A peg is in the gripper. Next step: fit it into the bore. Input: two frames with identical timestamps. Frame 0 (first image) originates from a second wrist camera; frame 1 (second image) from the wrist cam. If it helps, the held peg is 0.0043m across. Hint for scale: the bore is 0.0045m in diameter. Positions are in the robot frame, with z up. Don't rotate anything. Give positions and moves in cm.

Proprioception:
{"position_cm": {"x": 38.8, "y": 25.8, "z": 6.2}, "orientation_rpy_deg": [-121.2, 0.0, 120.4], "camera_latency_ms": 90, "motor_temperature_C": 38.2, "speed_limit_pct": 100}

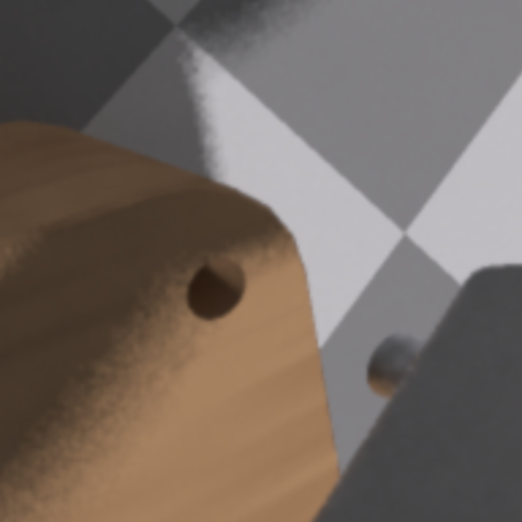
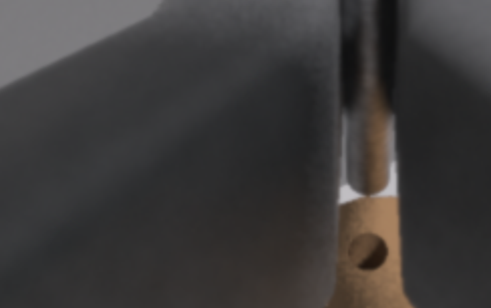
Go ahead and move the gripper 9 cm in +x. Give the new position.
{"x": 47.8, "y": 25.8, "z": 6.2}
